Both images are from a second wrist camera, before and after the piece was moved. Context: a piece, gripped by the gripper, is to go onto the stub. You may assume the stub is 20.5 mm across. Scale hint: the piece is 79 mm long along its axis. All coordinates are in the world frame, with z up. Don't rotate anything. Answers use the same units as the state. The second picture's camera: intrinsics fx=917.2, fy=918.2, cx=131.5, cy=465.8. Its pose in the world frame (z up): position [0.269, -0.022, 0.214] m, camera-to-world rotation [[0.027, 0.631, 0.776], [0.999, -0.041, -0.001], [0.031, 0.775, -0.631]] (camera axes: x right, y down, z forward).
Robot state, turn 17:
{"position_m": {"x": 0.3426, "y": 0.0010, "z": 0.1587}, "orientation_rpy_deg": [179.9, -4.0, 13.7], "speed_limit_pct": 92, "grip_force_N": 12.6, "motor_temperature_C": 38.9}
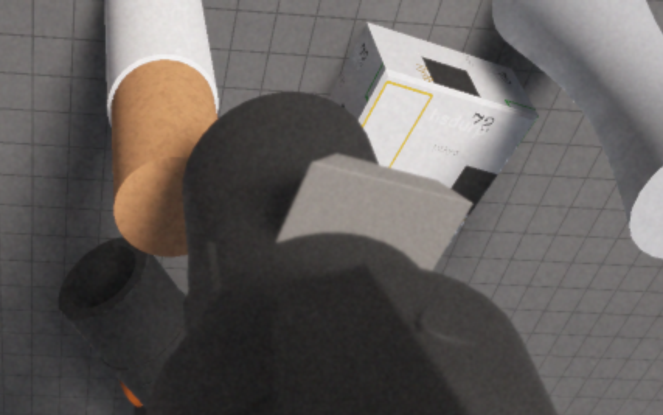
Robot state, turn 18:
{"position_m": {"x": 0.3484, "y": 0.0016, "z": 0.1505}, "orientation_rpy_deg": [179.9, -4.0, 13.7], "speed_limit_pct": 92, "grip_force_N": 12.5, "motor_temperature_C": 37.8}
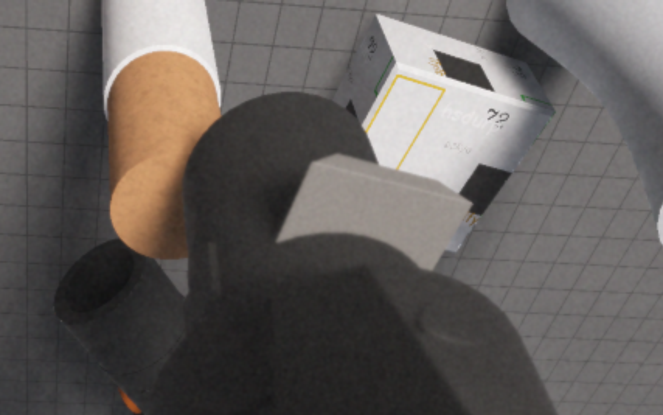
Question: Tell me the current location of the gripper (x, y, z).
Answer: {"x": 0.3484, "y": 0.0016, "z": 0.1505}

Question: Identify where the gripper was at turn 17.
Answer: {"x": 0.3426, "y": 0.0010, "z": 0.1587}

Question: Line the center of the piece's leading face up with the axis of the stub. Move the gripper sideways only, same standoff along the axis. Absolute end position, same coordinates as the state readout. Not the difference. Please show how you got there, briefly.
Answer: Now at {"x": 0.3484, "y": 0.0016, "z": 0.1505}
Move by {"x": 0.0061, "y": -0.0161, "z": 0.0000}
x: 0.3484 + 0.0061 = 0.3545
y: 0.0016 - 0.0161 = -0.0145
z: 0.1505 + 0.0000 = 0.1505
Answer: {"x": 0.3545, "y": -0.0145, "z": 0.1505}
